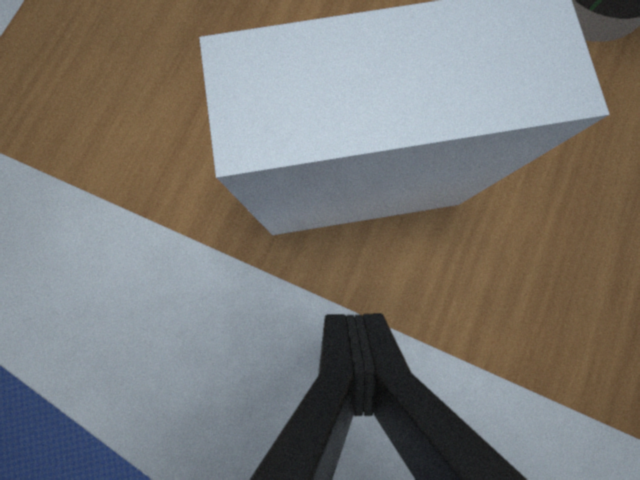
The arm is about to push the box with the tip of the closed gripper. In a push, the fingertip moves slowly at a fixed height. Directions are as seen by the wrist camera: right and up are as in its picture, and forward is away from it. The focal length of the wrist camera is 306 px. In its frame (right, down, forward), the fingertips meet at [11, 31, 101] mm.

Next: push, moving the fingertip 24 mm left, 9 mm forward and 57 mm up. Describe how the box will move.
It slides, and turns clockwise by about 20° (seen from above).

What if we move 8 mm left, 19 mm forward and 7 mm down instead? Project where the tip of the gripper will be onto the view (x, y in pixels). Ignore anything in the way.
[327, 335]

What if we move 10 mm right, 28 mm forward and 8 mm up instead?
[369, 294]
